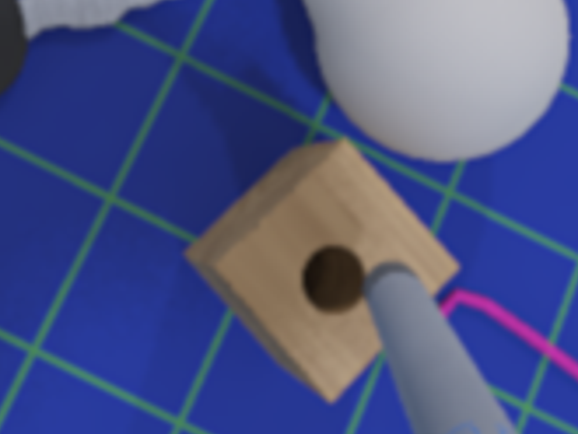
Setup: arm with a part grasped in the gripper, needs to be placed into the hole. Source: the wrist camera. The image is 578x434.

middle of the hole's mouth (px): (334, 279)

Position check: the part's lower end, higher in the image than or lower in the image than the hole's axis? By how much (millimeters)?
lower, 0.1 mm

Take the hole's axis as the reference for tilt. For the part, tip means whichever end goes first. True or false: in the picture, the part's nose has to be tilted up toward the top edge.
False

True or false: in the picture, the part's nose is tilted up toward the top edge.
True
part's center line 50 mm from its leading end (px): (441, 390)
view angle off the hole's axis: 13 degrees
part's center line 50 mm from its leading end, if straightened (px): (521, 324)

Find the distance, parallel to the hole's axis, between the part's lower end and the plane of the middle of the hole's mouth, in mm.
Can't tell exactly from nearly end-on: roughly 4 to 25 mm. A side view would help.

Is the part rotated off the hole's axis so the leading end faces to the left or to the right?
right

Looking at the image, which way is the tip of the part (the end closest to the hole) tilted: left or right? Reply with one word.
right
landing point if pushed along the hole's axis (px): (360, 280)
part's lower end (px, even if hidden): (391, 288)
